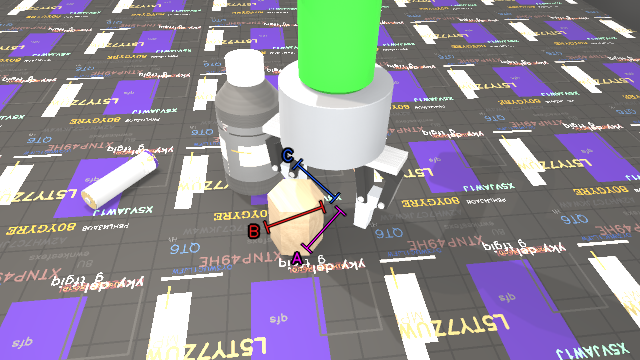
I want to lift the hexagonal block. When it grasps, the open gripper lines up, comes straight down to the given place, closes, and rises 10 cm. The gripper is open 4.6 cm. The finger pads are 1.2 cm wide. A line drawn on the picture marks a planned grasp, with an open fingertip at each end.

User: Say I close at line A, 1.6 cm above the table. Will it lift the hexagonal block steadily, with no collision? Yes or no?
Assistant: No

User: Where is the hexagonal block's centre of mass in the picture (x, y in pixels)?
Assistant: (296, 217)
